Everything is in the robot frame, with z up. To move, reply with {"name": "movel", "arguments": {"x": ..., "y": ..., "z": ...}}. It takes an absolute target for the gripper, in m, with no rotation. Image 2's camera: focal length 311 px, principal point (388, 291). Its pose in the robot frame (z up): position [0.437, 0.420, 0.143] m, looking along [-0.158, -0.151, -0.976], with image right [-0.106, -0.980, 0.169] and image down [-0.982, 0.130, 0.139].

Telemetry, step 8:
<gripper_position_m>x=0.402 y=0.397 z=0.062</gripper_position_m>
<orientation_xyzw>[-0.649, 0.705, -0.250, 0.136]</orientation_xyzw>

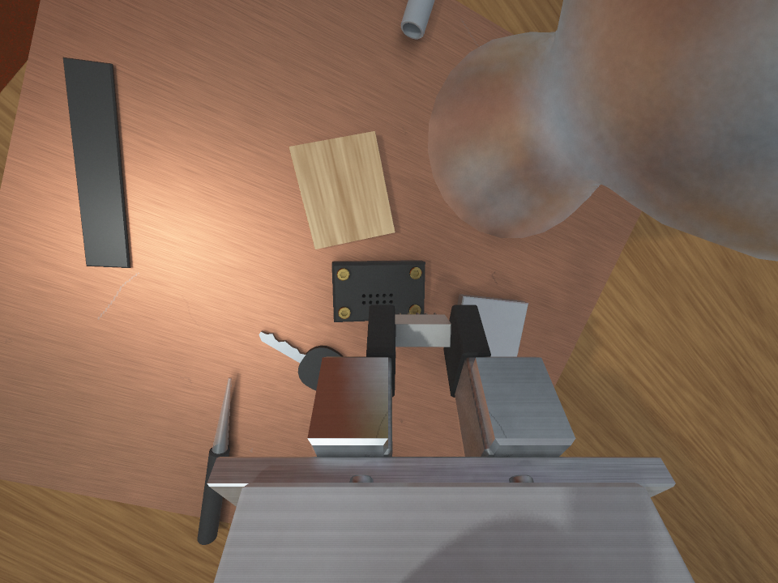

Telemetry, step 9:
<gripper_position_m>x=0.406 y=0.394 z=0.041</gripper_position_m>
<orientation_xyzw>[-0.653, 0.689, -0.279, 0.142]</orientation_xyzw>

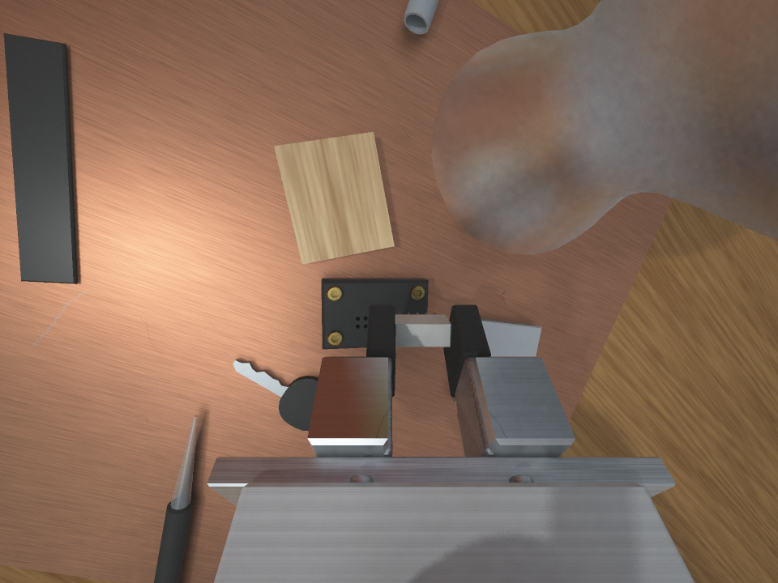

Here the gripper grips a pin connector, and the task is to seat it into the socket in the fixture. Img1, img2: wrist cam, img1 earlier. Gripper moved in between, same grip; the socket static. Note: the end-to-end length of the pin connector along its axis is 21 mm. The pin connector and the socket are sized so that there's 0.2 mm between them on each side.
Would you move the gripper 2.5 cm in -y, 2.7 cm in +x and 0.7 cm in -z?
{"name": "movel", "arguments": {"x": 0.433, "y": 0.369, "z": 0.034}}

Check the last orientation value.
[-0.653, 0.689, -0.279, 0.142]

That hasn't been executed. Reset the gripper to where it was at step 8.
{"name": "movel", "arguments": {"x": 0.402, "y": 0.397, "z": 0.062}}
